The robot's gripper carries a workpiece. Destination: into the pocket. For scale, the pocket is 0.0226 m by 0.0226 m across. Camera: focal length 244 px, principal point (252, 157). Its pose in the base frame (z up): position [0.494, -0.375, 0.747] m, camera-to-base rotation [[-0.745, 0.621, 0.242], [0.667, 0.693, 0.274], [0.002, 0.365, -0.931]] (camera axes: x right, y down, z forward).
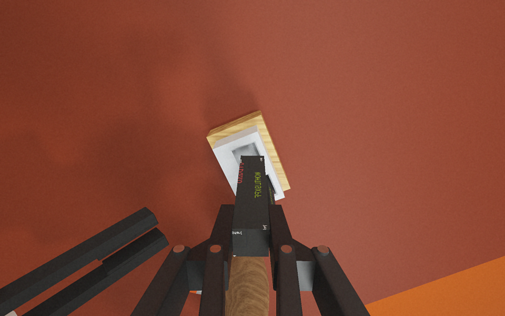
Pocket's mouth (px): (247, 157)
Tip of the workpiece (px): (252, 165)
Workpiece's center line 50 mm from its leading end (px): (251, 202)
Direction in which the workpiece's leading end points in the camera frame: [0.01, -0.43, 0.90]
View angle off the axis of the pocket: 21°
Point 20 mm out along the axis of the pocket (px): (247, 166)
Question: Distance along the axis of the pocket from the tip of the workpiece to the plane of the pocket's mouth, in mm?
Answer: Hard to tell at this size: roughly 8 to 32 mm. A closer look would settle it.
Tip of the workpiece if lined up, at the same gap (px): (247, 169)
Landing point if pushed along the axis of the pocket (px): (252, 154)
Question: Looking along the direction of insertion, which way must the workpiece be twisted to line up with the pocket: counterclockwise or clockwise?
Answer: counterclockwise
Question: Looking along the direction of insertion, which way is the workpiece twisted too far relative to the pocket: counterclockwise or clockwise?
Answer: clockwise
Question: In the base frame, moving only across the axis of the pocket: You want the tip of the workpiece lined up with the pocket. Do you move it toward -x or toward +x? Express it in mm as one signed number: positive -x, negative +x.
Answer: -5.4
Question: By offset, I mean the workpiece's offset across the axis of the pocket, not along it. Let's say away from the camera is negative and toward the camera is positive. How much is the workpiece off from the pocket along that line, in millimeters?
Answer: +3.3 mm
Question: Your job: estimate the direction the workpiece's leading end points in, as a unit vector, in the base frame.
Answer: [-0.06, -0.05, -1.00]
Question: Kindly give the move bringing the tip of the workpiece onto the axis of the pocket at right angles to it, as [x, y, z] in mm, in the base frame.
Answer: [5.4, -0.6, 0.0]
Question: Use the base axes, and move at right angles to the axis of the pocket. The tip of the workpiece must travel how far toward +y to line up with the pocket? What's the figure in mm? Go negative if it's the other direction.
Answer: -0.6
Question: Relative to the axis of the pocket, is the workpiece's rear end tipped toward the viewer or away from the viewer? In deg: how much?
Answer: Away, 4°
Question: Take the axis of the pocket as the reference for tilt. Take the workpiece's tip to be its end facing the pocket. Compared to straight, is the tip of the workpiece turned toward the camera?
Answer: Yes
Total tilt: 4°
